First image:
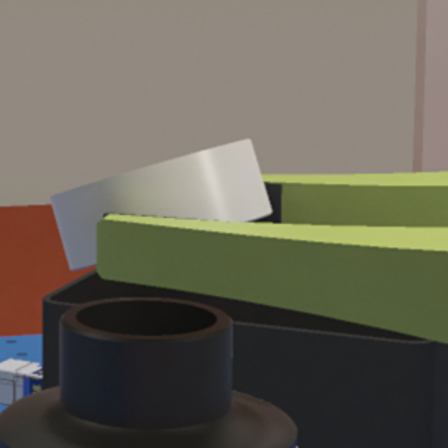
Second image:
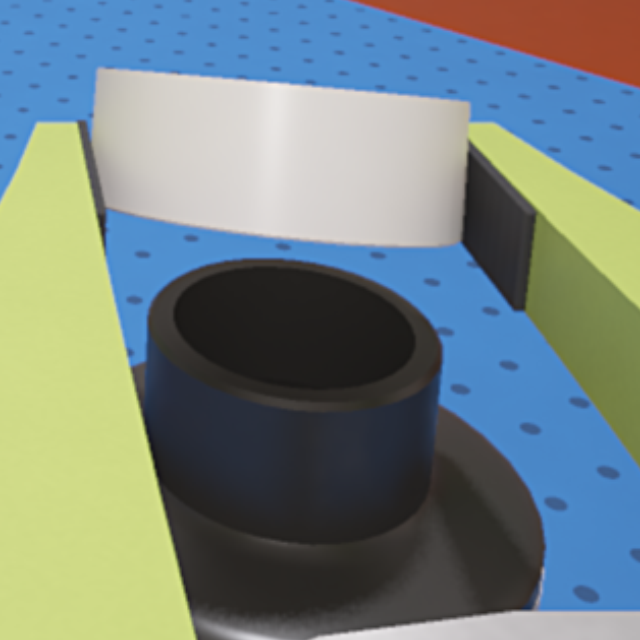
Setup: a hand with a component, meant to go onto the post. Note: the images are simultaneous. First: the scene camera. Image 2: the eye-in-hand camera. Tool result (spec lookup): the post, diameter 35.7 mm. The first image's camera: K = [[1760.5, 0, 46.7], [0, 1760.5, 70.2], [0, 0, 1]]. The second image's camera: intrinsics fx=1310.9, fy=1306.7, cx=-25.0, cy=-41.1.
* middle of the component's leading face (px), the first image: (171, 242)
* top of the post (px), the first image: (146, 317)
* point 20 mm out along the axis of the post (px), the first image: (147, 221)
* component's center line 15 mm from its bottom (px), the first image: (150, 170)
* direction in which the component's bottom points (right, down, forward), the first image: [0.27, 0.96, -0.09]
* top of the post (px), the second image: (292, 322)
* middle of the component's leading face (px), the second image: (267, 218)
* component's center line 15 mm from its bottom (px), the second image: (277, 88)
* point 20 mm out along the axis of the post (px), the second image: (302, 173)
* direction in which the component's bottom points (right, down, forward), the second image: [-0.09, 0.99, -0.08]
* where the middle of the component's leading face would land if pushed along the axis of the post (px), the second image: (259, 351)
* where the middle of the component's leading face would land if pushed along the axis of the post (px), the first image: (170, 326)
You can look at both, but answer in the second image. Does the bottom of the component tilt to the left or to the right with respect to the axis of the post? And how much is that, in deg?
left, 0.5 degrees
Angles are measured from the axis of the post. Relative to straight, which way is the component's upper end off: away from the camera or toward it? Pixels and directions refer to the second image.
Its upper end is off away from the camera.
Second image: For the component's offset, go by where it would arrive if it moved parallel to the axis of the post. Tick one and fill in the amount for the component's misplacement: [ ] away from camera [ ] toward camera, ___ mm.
Toward camera, 7.7 mm
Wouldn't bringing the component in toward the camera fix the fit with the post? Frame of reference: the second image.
No
